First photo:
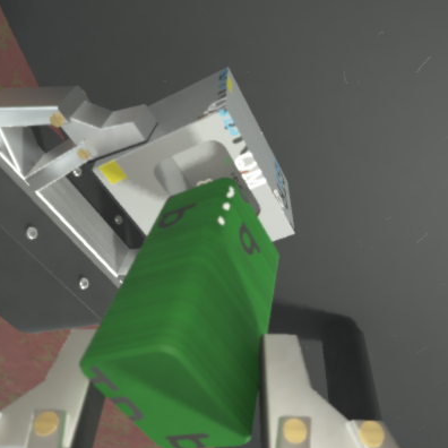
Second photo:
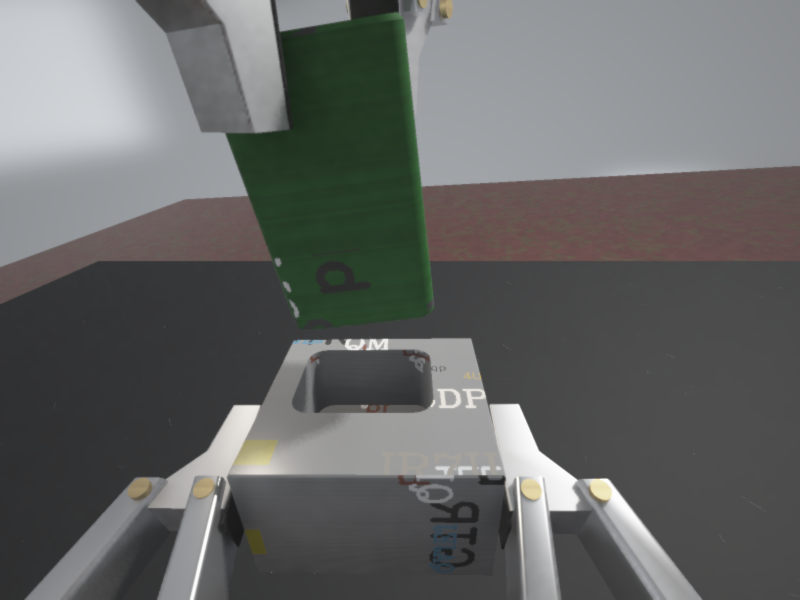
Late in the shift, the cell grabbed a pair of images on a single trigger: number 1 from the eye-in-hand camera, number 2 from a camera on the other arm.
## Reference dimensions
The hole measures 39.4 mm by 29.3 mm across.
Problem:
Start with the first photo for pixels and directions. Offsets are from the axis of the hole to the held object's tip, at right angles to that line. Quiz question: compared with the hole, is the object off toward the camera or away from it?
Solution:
Toward it
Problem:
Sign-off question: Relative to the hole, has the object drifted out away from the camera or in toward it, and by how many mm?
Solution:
In toward the camera, 2.4 mm
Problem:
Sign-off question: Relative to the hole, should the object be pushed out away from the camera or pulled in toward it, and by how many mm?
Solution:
Out away from the camera, 2.4 mm
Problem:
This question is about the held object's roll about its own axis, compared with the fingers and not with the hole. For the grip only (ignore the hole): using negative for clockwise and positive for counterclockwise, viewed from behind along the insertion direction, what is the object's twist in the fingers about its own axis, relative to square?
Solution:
29°
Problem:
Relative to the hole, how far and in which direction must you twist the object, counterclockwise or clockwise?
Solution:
Twist it 2° clockwise.
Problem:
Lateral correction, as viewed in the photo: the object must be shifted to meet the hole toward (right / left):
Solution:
Left
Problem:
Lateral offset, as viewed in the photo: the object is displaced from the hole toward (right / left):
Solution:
Right
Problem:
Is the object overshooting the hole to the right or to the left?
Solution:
right
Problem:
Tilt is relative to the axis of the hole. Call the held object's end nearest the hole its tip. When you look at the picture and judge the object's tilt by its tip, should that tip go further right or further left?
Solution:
The tip should go further left.
